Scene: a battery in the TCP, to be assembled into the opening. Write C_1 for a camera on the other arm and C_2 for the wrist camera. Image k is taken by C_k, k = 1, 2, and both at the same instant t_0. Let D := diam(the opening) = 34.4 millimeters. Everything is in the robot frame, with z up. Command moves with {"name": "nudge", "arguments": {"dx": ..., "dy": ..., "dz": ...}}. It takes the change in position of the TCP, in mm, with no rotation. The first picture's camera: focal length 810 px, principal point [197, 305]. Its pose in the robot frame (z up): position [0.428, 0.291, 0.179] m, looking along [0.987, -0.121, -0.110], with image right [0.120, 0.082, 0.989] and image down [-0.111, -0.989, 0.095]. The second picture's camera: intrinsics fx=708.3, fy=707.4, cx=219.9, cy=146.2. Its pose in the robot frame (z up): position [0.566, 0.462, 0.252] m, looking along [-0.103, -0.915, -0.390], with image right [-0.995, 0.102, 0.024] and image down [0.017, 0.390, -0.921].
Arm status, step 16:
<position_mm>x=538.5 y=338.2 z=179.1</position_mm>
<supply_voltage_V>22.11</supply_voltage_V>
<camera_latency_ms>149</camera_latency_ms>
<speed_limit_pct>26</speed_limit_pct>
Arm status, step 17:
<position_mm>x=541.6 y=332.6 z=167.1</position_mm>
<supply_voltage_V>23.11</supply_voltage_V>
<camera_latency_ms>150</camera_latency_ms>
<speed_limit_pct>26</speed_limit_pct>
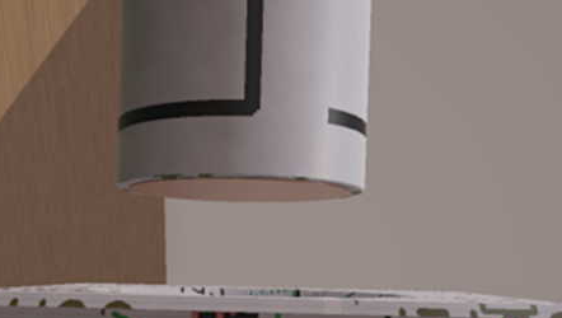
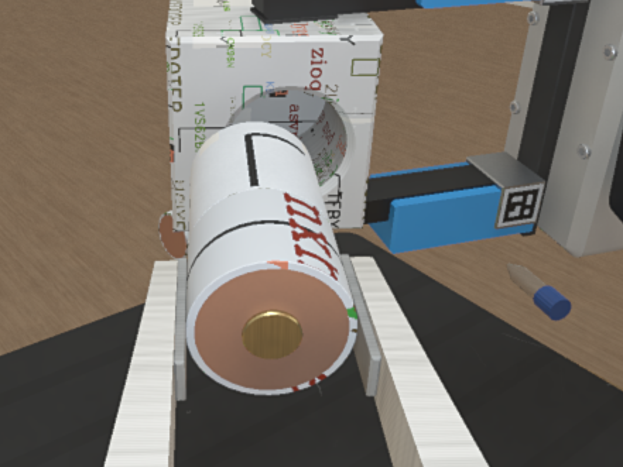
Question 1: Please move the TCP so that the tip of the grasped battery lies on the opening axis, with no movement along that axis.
{"name": "nudge", "arguments": {"dx": -11.0, "dy": 0.9, "dz": 1.9}}

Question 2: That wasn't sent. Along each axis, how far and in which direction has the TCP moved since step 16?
x=3.1 y=-5.6 z=-12.0
